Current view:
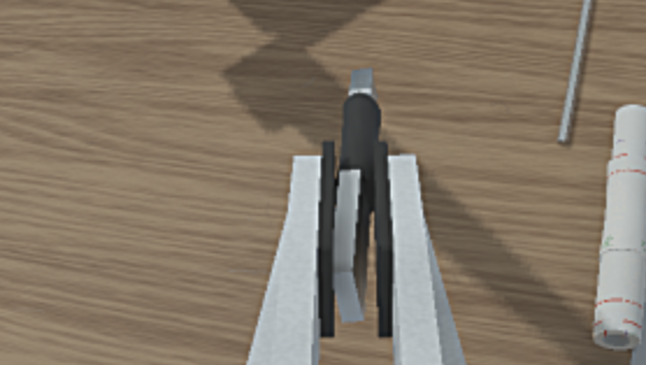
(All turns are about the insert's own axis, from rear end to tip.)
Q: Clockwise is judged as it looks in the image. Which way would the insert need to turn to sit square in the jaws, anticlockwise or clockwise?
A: Clockwise
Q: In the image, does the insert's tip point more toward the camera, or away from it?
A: Away
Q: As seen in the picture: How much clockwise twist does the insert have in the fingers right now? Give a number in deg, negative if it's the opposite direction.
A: -9.3
